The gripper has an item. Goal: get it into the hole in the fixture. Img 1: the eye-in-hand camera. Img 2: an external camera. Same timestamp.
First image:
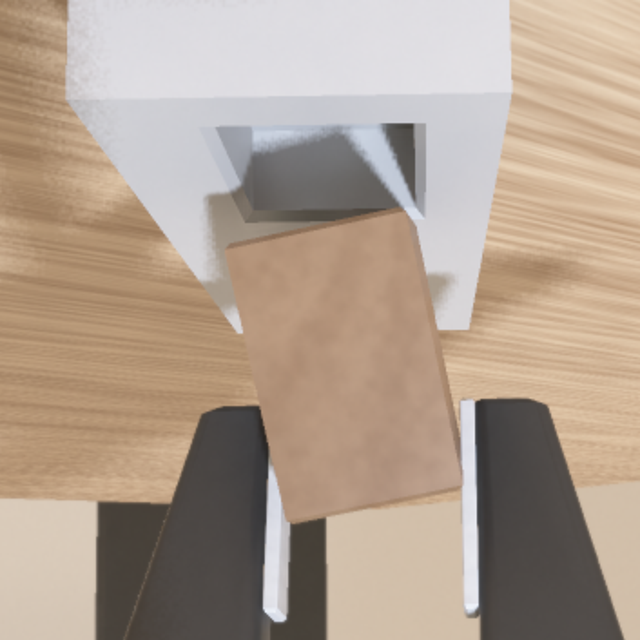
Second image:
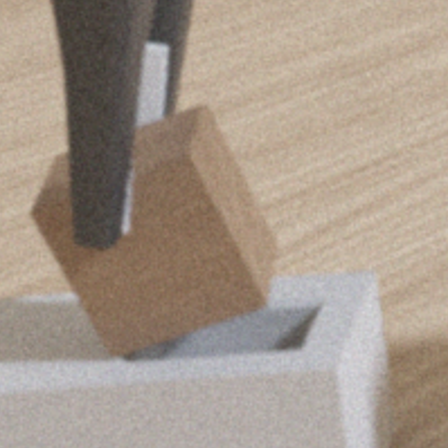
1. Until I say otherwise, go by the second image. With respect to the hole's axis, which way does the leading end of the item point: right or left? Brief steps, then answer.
Leading end at (198, 303)
20 mm back along its center line: (134, 182)
If it were straight, that would be at (176, 164)
The difference has a component of 44.1 px left
At about 7.85 px/mm, that's 44.1 / 7.85 = 5.6 mm
Its tail end leans asin(5.6 / 20) = 16° that way, so its leading end points right
Answer: Right

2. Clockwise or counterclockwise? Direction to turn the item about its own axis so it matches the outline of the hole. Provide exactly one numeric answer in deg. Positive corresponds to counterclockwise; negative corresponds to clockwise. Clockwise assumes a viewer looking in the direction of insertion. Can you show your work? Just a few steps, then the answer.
Across its leading end, its midline runs from (126, 327) to (271, 278)
Matched to the hole, that would run from (127, 325) to (270, 281)
So it's rolled about 4° counterclockwise
Answer: -4

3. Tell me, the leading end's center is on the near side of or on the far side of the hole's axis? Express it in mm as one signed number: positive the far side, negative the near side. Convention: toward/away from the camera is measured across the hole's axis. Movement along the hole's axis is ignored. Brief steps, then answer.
The second image: leading end at (198, 303), hole at (225, 328)
The first image: leading end at (328, 231), hole at (325, 178)
Let g be the gap along the axis, d the offset away from the second image's camera, and s the offset to the right in the second image
s ≈ -2.9 mm
In the second image it looks 4.0 mm out along the axis: 0.93 g + 0.37 d = 4.0
In the first image it looks 0.3 mm across the axis (right is positive): -0.93 d - 0.37 s = 0.3
Solving: g = 4.0 mm, d = 0.8 mm
Answer: 0.8

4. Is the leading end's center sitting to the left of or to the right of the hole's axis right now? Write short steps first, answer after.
Leading end at (198, 303), hole at (225, 328)
Gap along the axis ≈ 4.0 mm
Pushed straight in, it lands at (203, 330)
Its miss has a component of 21.8 px left
Scale that way ≈ 7.56 px/mm
Offset = 21.8 / 7.56 = 2.9 mm
Answer: Left

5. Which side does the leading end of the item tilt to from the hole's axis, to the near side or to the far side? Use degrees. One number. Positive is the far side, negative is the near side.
7

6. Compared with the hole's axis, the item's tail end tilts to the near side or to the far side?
Near side

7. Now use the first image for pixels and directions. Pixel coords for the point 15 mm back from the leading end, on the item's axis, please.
(362, 389)

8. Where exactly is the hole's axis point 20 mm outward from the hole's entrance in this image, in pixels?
(327, 396)

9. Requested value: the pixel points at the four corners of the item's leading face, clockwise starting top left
(229, 243), (399, 206), (410, 222), (270, 251)

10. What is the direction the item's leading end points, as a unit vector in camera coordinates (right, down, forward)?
[-0.20, -0.97, -0.12]

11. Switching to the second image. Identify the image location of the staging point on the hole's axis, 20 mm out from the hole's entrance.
(203, 190)

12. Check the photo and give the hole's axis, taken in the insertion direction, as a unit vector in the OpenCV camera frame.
[0.09, 0.96, 0.25]

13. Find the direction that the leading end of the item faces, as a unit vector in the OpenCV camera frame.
[0.33, 0.85, 0.41]

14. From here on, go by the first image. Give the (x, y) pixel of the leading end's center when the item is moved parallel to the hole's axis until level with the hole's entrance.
(328, 189)

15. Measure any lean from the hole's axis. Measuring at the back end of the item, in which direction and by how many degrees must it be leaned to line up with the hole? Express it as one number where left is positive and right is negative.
+12°

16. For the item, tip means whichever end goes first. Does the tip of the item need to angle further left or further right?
Further right
